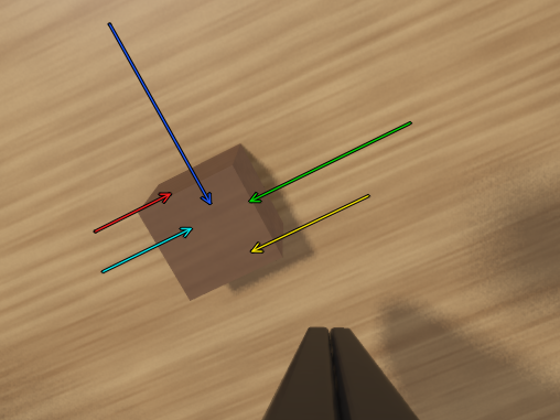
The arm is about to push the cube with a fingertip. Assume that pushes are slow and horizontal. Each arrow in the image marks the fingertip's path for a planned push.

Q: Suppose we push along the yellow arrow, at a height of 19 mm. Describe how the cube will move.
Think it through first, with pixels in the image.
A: The push goes from [368, 195] to [252, 251].
In the image, it goes mostly left.
The center of mass is at [216, 218]. Projected to the push's height, it's at [214, 224].
The push's line passes below the center of mass.
Pushing left, below the center of mass, turns it clockwise.
Answer: It slides, and turns clockwise by about 35° (seen from above).
